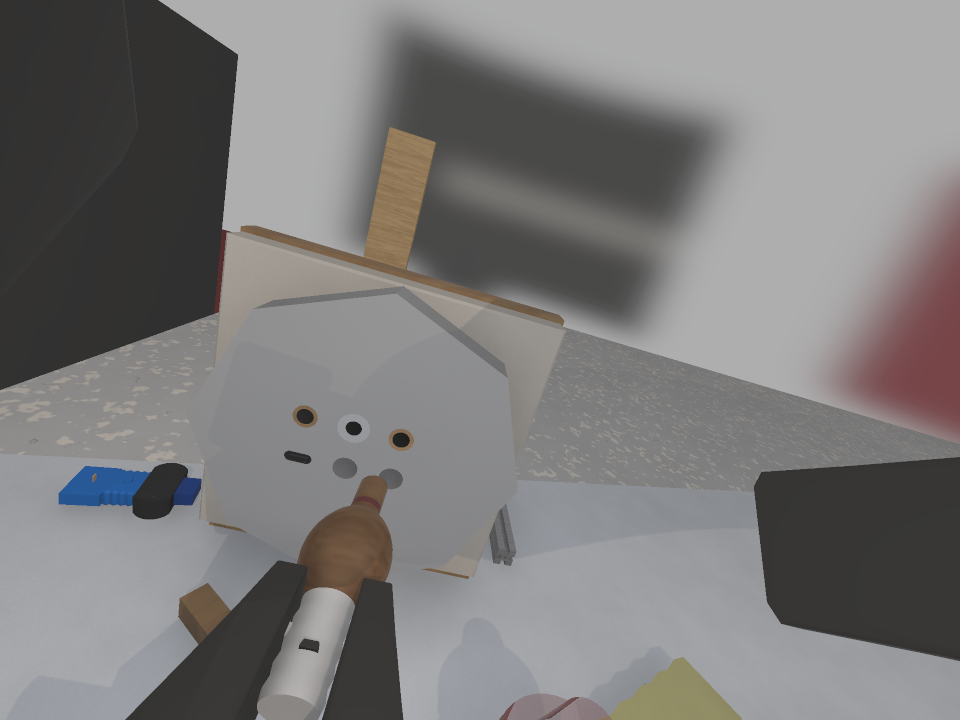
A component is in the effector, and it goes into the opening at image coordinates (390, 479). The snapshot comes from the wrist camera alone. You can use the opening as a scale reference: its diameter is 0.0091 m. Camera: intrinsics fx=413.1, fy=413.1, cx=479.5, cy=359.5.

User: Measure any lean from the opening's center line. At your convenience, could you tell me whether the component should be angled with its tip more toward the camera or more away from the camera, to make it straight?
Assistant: Away
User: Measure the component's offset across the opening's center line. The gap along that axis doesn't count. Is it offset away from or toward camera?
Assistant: Toward
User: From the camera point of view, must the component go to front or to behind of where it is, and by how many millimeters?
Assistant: To behind, 18.9 mm
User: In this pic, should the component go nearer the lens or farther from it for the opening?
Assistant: Farther
